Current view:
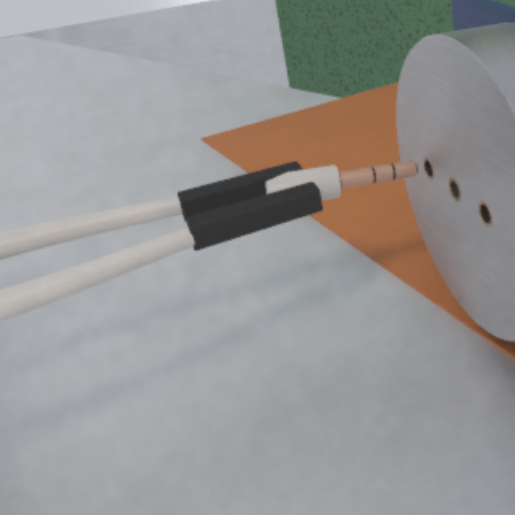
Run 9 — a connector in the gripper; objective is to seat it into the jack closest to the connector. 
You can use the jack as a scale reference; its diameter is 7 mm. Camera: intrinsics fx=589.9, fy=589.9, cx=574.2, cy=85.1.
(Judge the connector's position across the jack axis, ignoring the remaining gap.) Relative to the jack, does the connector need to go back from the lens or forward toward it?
Forward toward the lens, 3.7 mm.

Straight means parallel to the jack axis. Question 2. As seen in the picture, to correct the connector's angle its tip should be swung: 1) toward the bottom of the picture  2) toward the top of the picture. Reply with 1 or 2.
2

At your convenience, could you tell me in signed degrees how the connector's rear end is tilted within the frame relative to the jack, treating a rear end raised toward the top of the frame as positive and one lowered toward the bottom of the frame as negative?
+7.4°

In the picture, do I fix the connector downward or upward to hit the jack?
Fix it downward in the picture.

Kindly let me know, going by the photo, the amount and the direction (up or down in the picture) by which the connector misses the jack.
Up, 1.7 mm

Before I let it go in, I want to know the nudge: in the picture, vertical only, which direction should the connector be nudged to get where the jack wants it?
Down
